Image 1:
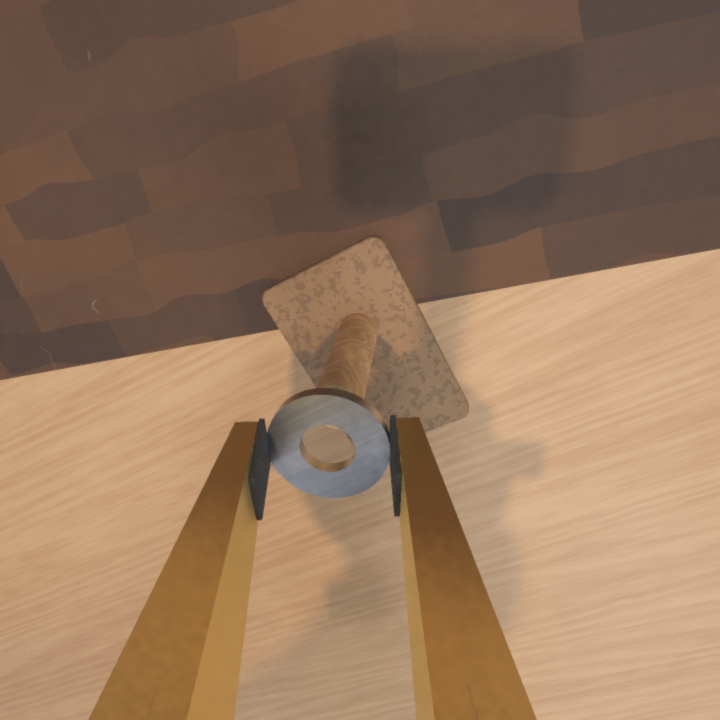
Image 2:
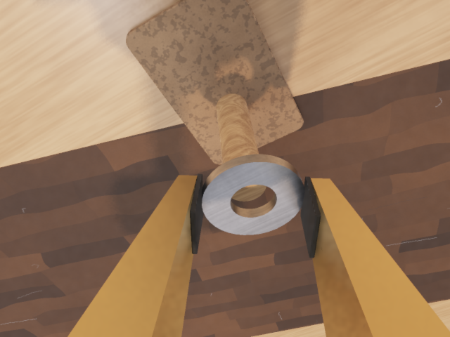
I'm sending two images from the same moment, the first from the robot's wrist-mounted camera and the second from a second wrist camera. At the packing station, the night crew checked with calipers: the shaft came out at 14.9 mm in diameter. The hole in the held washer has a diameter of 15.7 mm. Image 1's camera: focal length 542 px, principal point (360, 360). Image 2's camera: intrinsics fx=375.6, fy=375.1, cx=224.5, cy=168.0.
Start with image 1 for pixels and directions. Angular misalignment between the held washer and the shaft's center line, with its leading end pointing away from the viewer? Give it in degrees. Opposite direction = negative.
0
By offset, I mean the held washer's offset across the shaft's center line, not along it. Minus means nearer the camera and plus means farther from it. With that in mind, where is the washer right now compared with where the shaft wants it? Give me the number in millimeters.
+5.5 mm
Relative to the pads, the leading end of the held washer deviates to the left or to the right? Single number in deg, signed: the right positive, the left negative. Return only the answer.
7
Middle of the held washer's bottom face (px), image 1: (329, 440)
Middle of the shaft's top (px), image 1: (336, 407)
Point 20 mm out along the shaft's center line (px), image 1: (324, 447)
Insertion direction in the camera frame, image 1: [0.11, -0.44, 0.89]
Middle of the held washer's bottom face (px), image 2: (251, 193)
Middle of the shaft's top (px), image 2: (246, 187)
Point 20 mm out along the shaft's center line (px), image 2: (253, 229)
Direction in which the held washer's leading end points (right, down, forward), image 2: [-0.08, -0.65, 0.75]
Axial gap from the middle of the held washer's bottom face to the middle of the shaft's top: 8.8 mm
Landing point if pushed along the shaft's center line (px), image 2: (248, 175)
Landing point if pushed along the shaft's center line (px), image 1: (334, 423)
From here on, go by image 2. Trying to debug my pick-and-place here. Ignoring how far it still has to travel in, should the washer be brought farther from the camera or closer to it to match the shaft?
Farther
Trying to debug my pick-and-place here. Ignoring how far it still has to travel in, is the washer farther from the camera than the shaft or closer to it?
Closer
